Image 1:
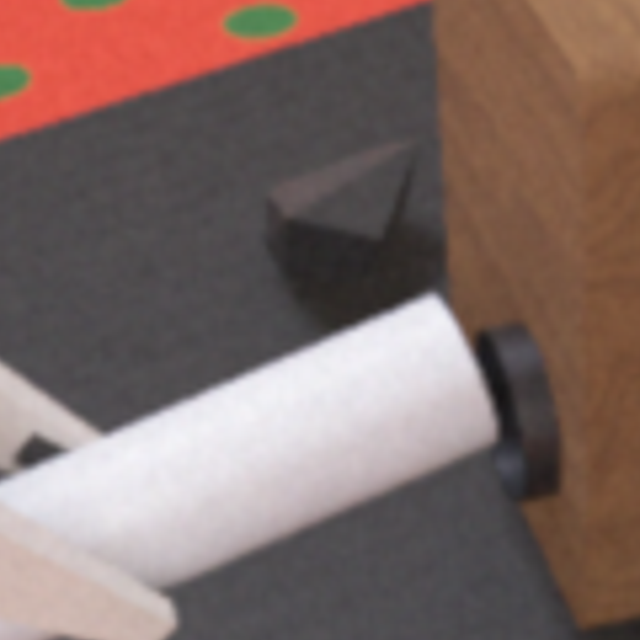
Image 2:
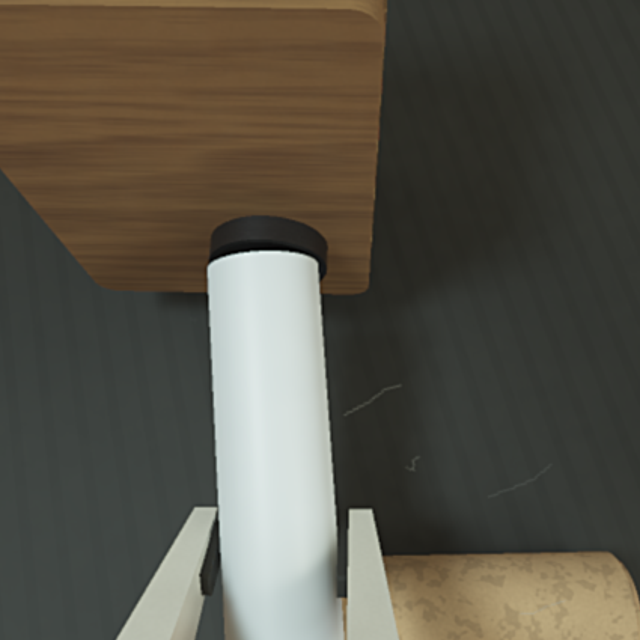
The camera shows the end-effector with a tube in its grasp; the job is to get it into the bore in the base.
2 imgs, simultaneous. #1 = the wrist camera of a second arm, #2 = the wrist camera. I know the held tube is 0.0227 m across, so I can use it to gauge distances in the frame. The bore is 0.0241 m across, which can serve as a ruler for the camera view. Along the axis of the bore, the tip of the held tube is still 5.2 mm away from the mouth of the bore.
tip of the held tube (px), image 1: (462, 369)
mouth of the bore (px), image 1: (498, 416)
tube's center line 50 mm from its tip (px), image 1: (140, 511)
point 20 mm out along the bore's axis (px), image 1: (367, 445)
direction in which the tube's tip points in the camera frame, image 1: [0.91, -0.40, 0.12]
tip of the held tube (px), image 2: (263, 267)
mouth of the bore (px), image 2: (268, 267)
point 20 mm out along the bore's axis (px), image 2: (263, 351)
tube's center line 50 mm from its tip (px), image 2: (277, 512)
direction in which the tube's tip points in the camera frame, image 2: [-0.08, -0.99, 0.15]
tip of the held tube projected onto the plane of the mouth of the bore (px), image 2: (264, 245)
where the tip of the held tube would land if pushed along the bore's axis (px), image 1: (497, 362)
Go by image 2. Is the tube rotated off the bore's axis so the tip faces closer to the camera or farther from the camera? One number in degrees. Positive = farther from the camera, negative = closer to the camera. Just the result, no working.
-10
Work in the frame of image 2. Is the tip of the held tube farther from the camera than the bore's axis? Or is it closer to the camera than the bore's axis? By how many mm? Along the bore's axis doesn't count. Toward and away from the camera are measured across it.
closer, 10 mm
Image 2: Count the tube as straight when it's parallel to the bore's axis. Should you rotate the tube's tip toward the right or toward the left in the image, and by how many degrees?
Toward the right, 7°
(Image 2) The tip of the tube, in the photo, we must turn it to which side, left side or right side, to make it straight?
right
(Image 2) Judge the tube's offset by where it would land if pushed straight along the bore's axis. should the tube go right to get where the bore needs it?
yes
